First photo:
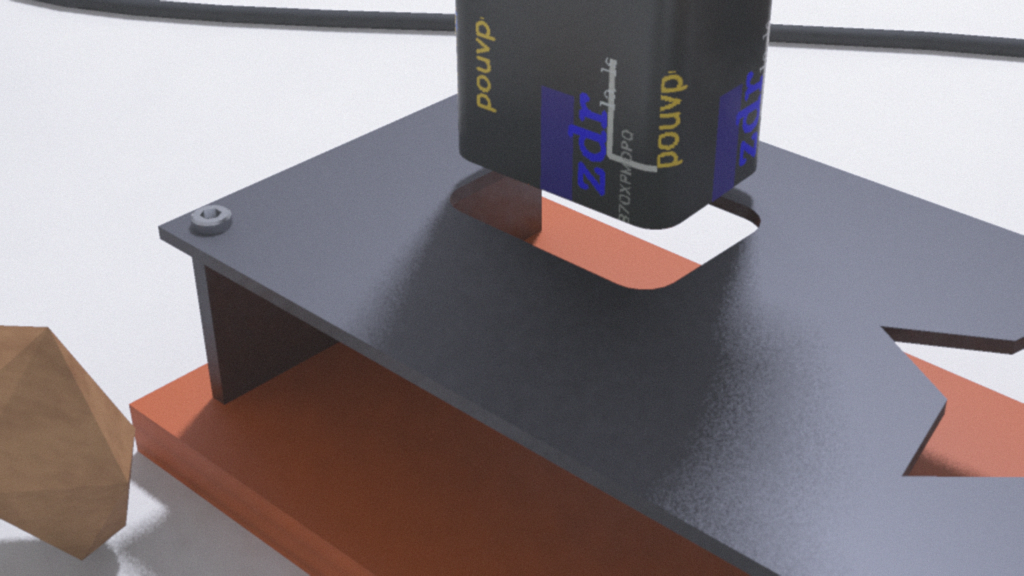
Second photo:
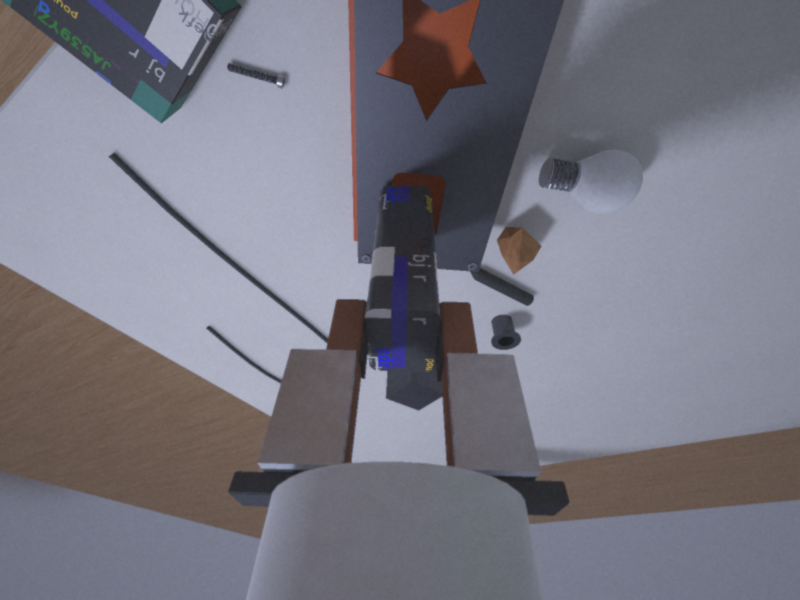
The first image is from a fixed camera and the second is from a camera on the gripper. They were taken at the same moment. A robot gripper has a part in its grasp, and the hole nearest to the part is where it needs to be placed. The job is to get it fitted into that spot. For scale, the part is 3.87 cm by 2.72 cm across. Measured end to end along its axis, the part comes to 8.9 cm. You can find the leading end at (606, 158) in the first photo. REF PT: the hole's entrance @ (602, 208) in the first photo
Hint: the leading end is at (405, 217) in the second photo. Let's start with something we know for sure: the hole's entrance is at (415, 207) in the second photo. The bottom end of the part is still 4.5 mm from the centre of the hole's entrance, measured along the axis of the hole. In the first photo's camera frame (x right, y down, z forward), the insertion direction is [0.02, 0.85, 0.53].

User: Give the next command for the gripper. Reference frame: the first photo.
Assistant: Roll the part 4° clockwise, as seen from its rear end. Move the part 7.0 mm closer to the camera. Then guide it straight in.
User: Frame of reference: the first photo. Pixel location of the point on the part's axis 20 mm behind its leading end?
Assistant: (610, 31)
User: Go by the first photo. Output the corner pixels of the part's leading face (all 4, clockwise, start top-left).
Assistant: (445, 153), (559, 92), (768, 164), (661, 237)
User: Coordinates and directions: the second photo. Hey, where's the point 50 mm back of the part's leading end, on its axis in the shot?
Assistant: (403, 276)
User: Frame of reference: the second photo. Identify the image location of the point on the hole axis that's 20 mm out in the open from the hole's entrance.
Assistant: (416, 228)
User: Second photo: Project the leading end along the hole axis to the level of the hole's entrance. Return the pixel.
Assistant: (405, 213)
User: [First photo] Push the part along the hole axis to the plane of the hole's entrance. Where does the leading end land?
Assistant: (605, 186)
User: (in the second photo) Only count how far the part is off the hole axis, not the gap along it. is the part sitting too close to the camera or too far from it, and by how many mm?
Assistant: too far from the camera, 3.7 mm
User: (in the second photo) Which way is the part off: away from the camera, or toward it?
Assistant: away
